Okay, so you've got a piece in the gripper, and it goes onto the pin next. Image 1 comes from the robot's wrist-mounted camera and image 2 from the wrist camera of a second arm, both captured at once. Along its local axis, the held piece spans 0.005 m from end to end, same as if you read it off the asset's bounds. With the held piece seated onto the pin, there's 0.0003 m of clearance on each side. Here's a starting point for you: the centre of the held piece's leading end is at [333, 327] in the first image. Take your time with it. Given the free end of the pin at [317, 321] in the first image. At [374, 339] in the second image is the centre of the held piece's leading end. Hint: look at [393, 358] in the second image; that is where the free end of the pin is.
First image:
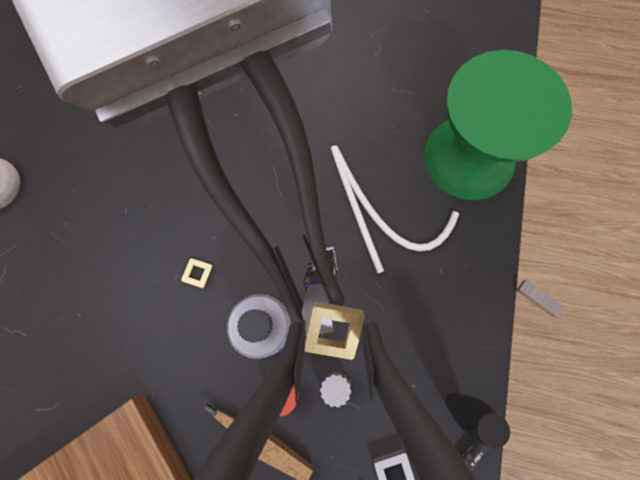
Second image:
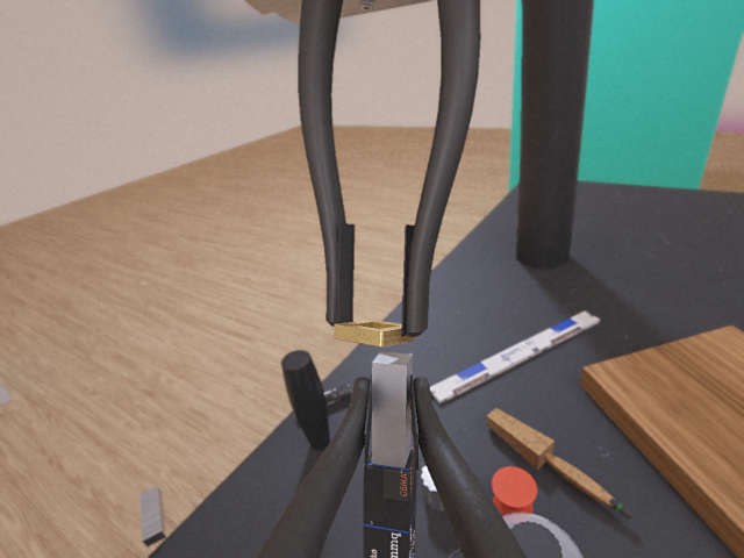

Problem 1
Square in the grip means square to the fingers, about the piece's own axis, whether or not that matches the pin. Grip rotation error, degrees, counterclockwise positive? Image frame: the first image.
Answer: -12°
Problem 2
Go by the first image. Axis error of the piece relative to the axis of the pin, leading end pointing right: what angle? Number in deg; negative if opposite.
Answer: -1
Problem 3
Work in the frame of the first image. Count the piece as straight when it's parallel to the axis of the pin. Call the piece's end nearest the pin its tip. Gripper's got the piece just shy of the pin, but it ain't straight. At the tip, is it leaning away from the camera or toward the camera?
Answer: Toward
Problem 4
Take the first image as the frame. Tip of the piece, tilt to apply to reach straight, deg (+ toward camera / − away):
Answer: -8°
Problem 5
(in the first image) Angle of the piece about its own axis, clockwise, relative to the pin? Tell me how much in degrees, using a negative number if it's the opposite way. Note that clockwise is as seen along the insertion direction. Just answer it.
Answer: 22
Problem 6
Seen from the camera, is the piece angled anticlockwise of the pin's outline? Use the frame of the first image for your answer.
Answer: No
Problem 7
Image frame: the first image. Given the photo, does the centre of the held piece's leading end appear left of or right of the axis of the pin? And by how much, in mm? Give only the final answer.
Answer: right, 7.1 mm
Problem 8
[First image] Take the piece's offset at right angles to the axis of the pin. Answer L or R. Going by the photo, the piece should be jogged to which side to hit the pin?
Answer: L
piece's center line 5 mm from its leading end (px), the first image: [334, 333]
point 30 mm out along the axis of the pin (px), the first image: [313, 354]
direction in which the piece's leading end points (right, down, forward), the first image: [-0.02, -0.30, 0.95]
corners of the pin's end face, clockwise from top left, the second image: [380, 351], [412, 354], [406, 365], [372, 362]
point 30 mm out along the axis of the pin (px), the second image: [394, 272]
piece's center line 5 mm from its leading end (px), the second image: [375, 325]
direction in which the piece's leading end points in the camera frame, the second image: [-0.05, 1.00, 0.03]
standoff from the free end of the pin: 5.8 mm
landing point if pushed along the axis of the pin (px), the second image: [374, 355]
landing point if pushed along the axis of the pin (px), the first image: [333, 321]
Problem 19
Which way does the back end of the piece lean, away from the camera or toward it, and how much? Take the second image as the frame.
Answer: Away from the camera, 7 degrees.
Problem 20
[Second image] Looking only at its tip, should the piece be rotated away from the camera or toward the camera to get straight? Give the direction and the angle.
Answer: Away from the camera, 7°
